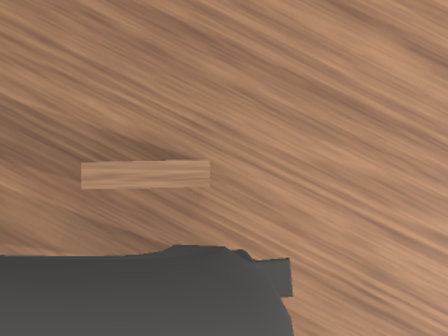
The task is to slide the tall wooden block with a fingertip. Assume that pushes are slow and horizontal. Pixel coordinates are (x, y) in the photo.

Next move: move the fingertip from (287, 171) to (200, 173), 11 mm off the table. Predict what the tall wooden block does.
It slides along with almost no turn.
